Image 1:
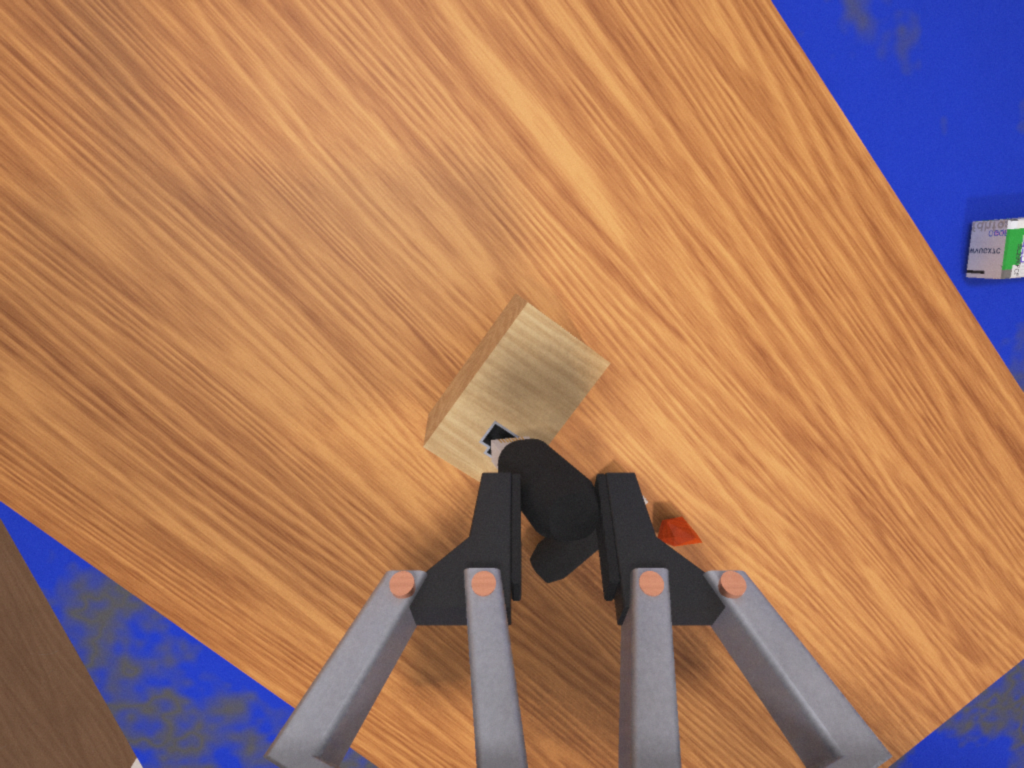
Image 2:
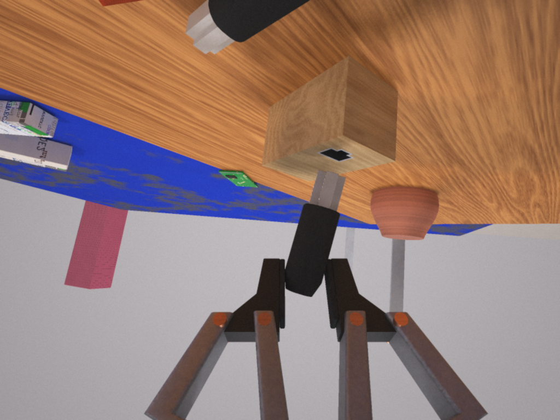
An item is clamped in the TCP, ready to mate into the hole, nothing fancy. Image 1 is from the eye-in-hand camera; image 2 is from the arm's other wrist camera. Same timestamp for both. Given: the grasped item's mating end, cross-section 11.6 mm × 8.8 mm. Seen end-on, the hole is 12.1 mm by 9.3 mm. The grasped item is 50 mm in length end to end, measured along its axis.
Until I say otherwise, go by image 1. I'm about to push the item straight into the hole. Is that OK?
No. Swing the item's back end 10.6° to the left, pivoting on its tip. Twist it 36.8° clockwise, as seen from its back end. Move the item 1 mm to the left and 1 mm away from the viewer. Then push it straight in.
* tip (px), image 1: (509, 448)
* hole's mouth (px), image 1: (504, 442)
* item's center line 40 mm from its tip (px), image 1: (557, 499)
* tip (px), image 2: (331, 175)
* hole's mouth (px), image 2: (335, 155)
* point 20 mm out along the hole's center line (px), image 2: (331, 200)
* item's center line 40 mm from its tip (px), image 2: (305, 267)
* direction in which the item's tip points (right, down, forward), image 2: [0.28, -0.95, 0.12]
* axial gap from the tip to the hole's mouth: 9 mm
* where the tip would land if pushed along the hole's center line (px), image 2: (332, 156)
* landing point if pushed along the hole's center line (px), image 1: (507, 438)
